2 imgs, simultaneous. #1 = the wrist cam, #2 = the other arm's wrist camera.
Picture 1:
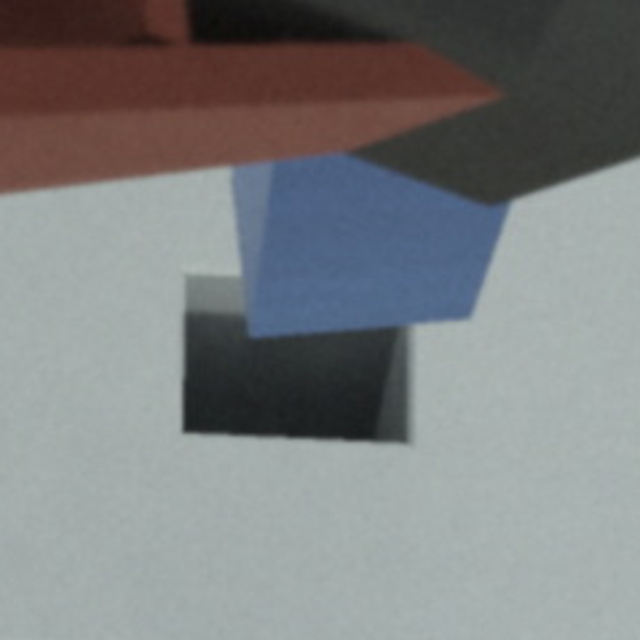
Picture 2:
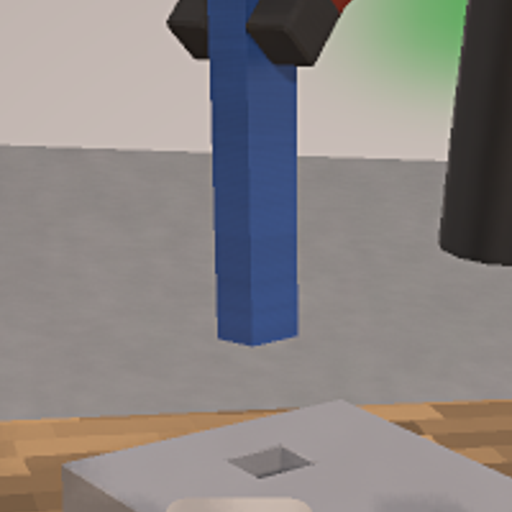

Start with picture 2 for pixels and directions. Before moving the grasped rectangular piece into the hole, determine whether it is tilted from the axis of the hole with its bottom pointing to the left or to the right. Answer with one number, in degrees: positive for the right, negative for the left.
+4

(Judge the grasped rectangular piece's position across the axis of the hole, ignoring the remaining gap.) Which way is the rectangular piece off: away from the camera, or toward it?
away

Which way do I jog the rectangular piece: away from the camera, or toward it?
toward

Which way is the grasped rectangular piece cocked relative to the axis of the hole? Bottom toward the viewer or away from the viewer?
toward

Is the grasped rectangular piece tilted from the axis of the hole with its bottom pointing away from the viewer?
no

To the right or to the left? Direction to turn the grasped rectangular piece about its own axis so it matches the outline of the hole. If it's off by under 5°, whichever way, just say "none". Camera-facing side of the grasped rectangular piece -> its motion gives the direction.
left
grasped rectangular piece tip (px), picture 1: (350, 250)
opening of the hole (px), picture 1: (296, 356)
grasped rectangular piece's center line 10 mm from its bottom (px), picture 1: (367, 175)
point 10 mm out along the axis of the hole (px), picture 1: (309, 276)
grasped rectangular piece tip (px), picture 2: (258, 337)
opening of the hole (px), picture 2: (270, 460)
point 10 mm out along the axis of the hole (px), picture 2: (273, 402)
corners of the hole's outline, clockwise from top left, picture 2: (225, 458), (281, 444), (315, 462), (259, 477)
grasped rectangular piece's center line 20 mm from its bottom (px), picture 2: (255, 204)
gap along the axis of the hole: 19.8 mm
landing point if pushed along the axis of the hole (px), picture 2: (252, 456)
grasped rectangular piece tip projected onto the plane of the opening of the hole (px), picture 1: (320, 413)
